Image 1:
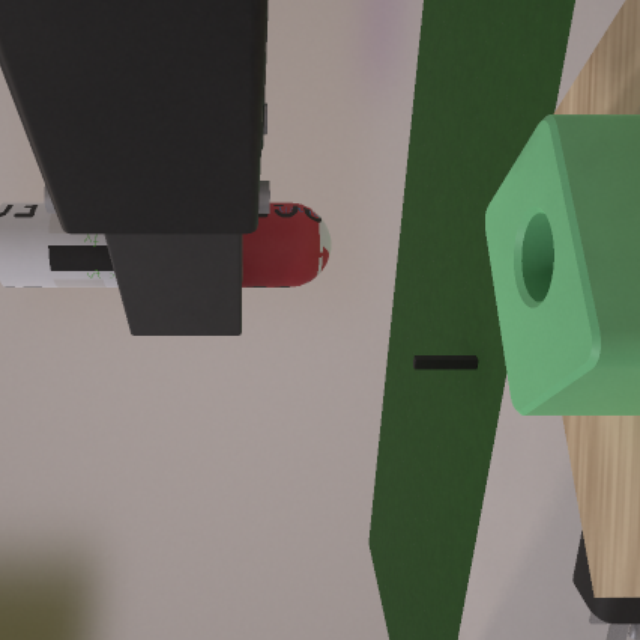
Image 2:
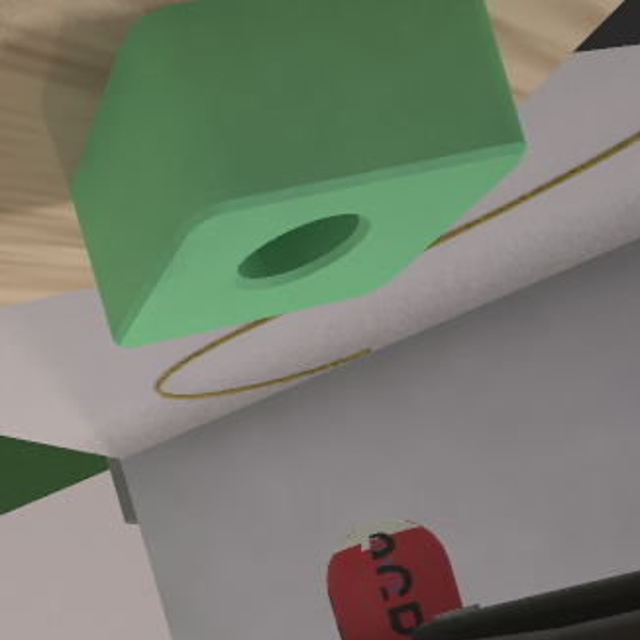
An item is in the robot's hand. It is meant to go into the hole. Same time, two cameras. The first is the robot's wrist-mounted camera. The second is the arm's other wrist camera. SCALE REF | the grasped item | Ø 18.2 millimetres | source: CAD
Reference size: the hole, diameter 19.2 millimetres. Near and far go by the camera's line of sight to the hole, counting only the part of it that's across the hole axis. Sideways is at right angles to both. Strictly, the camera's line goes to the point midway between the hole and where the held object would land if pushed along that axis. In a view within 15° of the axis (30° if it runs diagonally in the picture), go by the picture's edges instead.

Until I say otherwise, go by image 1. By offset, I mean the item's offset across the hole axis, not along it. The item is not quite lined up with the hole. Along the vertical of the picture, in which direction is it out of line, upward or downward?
Upward
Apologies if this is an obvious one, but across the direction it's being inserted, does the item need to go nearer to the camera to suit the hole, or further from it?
further
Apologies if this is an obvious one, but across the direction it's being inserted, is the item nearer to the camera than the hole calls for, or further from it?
nearer
